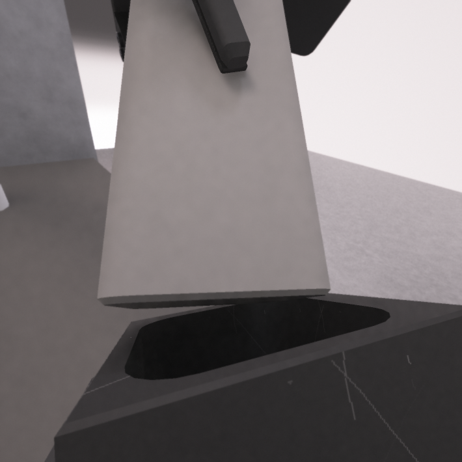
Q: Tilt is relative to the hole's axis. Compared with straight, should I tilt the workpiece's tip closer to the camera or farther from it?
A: Farther from the camera.
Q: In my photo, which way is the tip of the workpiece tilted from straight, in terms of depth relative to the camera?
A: Toward the camera
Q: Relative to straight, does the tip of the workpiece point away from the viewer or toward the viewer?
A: toward
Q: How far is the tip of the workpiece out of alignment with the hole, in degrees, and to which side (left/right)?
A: 6 degrees, left
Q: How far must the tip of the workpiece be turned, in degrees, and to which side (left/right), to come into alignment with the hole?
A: 6 degrees, right
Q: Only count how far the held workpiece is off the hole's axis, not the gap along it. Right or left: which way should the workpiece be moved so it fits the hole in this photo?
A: right
